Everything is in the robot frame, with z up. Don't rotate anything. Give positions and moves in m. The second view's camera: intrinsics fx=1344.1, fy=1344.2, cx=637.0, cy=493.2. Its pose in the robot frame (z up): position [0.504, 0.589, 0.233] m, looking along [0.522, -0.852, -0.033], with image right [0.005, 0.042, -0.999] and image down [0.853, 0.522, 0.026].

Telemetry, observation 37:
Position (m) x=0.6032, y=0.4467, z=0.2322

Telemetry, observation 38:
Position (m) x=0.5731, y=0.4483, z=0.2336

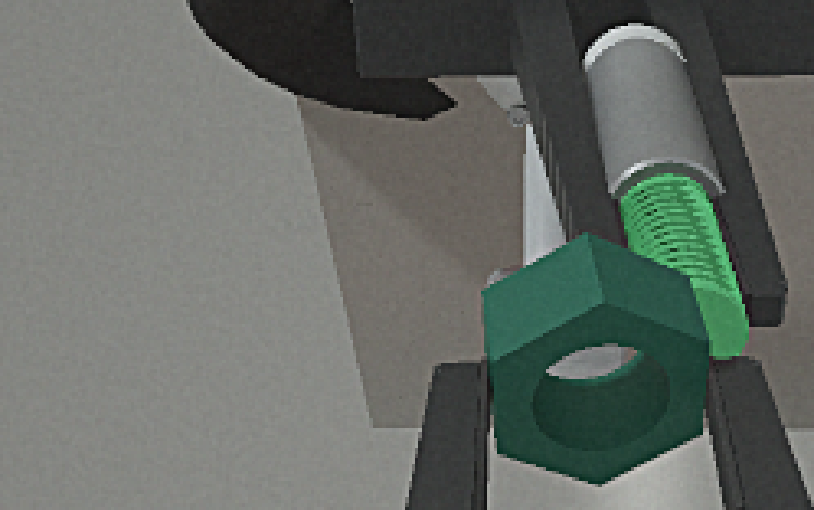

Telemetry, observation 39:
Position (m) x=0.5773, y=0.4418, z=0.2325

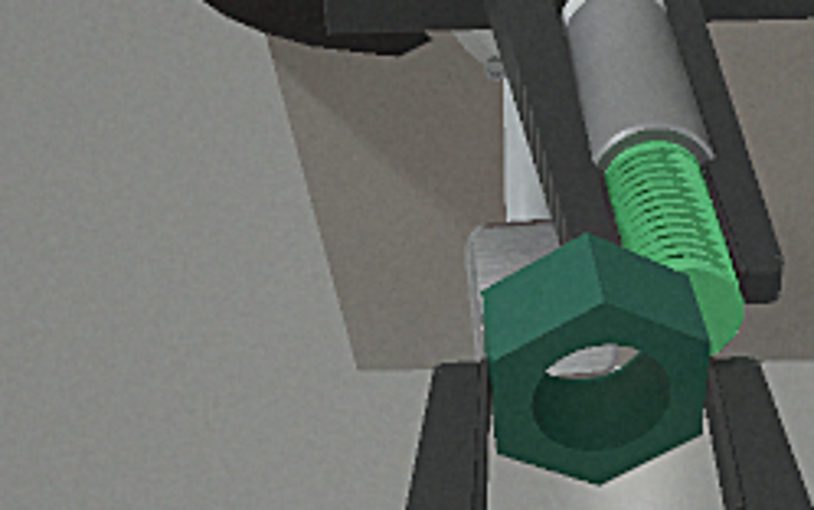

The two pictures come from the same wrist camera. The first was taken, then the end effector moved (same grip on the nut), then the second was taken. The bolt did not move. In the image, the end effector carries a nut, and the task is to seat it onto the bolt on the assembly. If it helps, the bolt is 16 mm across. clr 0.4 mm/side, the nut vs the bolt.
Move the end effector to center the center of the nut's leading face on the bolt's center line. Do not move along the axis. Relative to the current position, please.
x=0.0001, y=-0.0009, z=-0.0130
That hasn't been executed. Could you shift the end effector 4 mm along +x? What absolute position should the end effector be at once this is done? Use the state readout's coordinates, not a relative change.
x=0.5813, y=0.4418, z=0.2325
